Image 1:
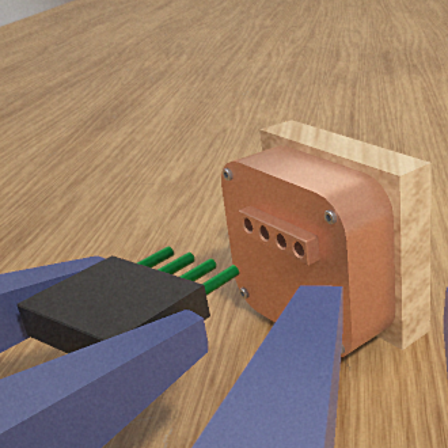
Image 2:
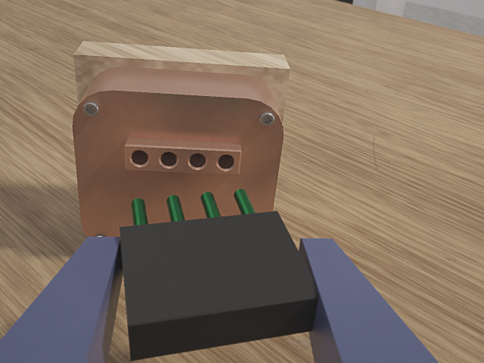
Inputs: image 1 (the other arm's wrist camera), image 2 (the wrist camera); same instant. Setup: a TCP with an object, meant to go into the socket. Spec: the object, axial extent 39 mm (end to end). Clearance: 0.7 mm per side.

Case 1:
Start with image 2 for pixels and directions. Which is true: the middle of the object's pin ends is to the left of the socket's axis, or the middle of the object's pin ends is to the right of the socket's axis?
right
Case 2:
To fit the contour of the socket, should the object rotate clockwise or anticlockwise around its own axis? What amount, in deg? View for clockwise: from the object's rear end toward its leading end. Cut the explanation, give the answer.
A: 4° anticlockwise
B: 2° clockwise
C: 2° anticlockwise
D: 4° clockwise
B
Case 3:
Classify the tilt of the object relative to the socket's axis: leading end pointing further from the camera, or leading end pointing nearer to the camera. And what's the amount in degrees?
0°
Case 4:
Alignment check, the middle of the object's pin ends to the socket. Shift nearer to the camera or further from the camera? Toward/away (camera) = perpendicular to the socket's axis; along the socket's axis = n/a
further
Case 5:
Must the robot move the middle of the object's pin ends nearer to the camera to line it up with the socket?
no
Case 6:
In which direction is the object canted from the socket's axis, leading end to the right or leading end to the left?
left
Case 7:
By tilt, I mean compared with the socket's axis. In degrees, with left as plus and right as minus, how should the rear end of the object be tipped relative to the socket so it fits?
+11°
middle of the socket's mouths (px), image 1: [271, 237]
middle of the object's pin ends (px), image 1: [201, 260]
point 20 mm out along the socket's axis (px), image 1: [213, 262]
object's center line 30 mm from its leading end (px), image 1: [103, 317]
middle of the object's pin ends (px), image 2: [190, 199]
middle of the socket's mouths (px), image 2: [183, 160]
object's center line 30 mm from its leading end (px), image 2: [216, 289]
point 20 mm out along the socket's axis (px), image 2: [180, 200]
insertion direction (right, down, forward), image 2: [-0.06, -0.52, 0.85]
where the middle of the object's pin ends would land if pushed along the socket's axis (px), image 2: [192, 149]
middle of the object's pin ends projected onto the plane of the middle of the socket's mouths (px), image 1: [275, 228]
